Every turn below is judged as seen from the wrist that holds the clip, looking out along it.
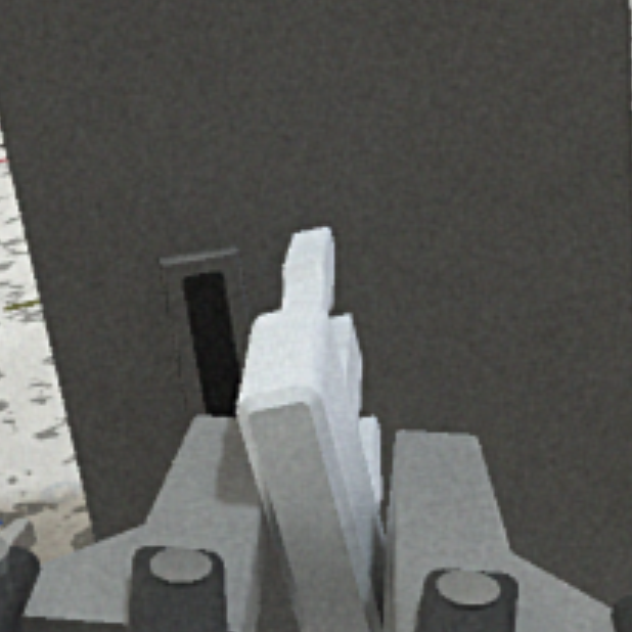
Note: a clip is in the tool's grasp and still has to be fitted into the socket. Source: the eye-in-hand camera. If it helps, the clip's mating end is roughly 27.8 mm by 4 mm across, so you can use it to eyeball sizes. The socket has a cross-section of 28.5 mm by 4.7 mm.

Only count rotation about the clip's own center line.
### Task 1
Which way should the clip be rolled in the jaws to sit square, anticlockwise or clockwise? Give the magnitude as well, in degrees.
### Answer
Clockwise, 17 degrees

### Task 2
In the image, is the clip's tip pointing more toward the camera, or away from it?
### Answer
Away

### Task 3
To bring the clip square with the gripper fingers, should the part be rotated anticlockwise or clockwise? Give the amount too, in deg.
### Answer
Clockwise, 17 degrees
